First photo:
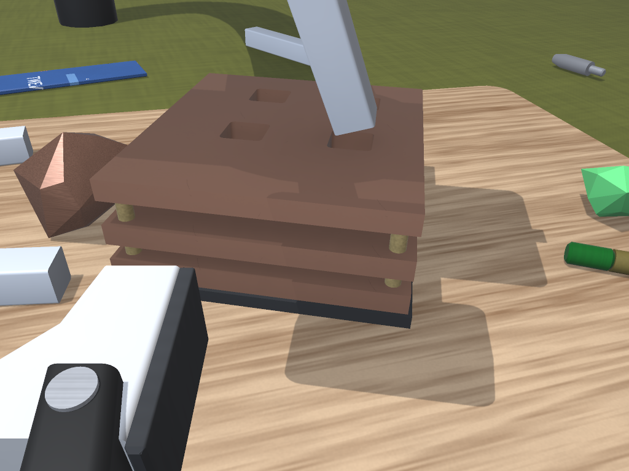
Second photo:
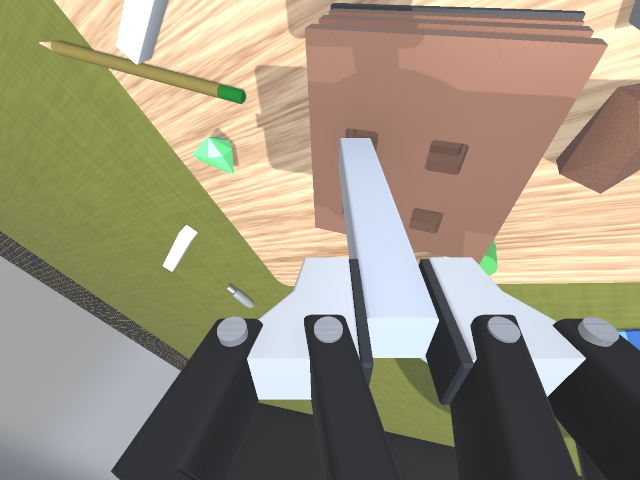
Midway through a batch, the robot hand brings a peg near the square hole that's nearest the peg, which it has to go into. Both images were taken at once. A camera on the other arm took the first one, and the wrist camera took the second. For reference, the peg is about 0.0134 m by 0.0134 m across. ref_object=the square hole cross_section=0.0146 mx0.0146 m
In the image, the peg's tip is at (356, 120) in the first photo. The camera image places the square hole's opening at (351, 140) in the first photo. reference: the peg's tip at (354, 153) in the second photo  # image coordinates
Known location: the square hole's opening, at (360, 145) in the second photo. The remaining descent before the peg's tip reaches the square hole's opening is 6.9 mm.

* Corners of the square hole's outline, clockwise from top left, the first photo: (332, 130), (374, 133), (371, 151), (326, 147)
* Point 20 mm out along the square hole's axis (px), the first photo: (355, 80)
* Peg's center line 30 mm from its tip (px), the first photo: (328, 32)
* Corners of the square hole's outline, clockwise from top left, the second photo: (345, 127), (378, 132), (375, 162), (344, 157)
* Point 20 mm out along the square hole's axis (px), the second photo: (349, 169)
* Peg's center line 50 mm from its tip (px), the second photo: (369, 217)
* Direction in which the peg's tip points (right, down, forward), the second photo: [0.00, -0.62, 0.79]
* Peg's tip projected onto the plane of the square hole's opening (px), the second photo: (358, 145)
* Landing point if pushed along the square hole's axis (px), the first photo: (354, 140)
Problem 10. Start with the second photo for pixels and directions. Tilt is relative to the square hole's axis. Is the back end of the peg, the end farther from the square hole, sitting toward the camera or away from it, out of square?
Toward the camera
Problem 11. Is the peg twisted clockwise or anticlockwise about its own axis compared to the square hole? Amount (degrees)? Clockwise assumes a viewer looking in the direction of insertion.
0°
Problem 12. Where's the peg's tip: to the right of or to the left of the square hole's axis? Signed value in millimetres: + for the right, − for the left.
-1.1
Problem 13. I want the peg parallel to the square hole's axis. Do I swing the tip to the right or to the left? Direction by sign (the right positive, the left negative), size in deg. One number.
15
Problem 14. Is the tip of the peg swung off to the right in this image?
No.
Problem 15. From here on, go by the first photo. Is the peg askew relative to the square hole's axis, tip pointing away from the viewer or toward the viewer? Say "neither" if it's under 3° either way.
Away
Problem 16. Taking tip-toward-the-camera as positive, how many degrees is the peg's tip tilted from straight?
-8 degrees
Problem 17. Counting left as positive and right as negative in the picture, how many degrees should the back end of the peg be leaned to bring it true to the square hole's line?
-19°
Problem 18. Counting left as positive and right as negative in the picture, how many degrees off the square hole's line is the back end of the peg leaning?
19°
